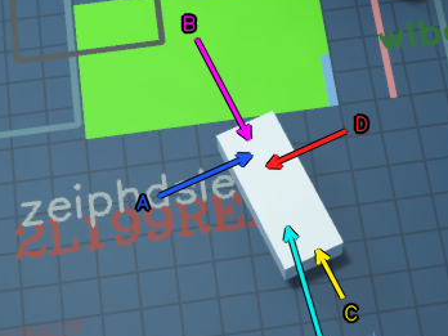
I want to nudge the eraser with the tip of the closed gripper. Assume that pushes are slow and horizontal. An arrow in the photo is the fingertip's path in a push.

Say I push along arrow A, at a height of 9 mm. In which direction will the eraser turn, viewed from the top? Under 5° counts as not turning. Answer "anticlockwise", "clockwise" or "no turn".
clockwise
